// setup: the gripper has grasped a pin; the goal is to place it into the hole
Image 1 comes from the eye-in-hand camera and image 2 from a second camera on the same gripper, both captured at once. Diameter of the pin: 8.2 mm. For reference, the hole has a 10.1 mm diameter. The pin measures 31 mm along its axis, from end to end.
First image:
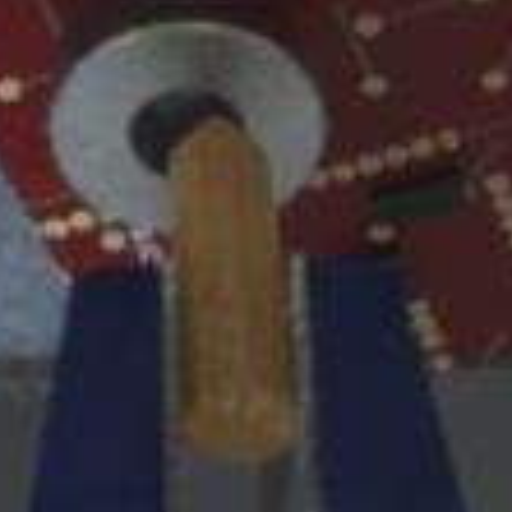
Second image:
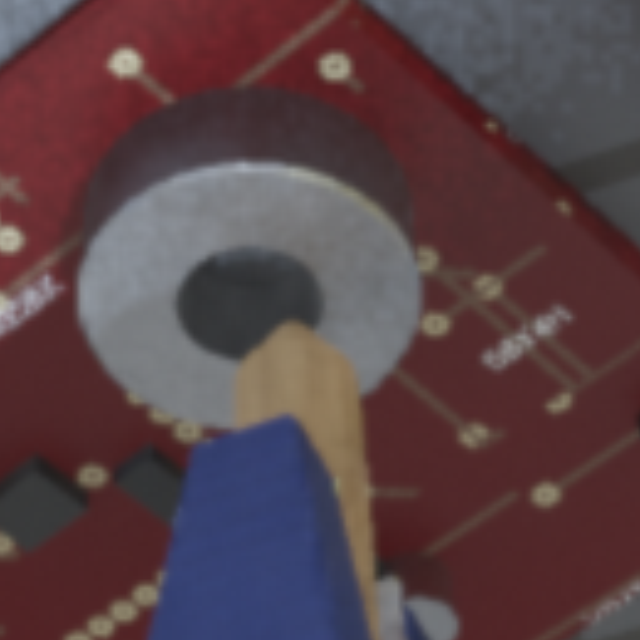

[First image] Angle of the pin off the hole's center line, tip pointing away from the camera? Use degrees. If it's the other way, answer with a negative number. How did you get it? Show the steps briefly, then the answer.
Tip at [214, 126]
30 mm back along its center line: [242, 410]
If it were straight, that would be at [225, 411]
The difference has a component of 0.1 px away from the camera
At about 9.87 px/mm, that's 0.1 / 9.87 = 0.0 mm
Its rear end leans asin(0.0 / 30) = 0° that way
=> 0
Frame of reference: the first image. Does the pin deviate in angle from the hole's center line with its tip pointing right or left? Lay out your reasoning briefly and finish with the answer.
Tip at [214, 126]
30 mm back along its center line: [242, 410]
If it were straight, that would be at [225, 411]
The difference has a component of 16.9 px right
At about 14.17 px/mm, that's 16.9 / 14.17 = 1.2 mm
Its rear end leans asin(1.2 / 30) = 2° that way, so its tip points left
=> left
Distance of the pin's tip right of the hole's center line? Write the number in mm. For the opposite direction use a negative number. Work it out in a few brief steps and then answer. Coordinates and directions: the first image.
Tip at [214, 126], hole at [187, 135]
Gap along the axis ≈ 1.5 mm
Pushed straight in, it lands at [214, 114]
Its miss has a component of 27.7 px right
Scale that way ≈ 11.93 px/mm
Offset = 27.7 / 11.93 = 2.3 mm
=> +2.3
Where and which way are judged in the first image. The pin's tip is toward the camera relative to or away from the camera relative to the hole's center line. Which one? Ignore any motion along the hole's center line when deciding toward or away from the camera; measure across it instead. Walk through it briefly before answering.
The first image: tip at [214, 126], hole at [187, 135]
The second image: tip at [292, 333], hole at [249, 305]
Let g be the gap along the axis, d the offset away from the first image's camera, and s the offset to the right in the first image
s ≈ 2.3 mm
In the first image it looks -0.6 mm out along the axis: 0.66 g + 0.75 d - 0.01 s = -0.6
In the second image it looks 2.9 mm across the axis (right is positive): -0.92 d + 0.39 s = 2.9
Solving: g = 1.6 mm, d = -2.2 mm
=> toward
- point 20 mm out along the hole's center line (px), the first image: [191, 312]
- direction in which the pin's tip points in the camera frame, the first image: [-0.04, -0.51, 0.86]
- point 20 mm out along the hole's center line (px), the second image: [252, 519]
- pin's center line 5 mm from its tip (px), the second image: [295, 386]
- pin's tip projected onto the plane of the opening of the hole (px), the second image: [292, 319]
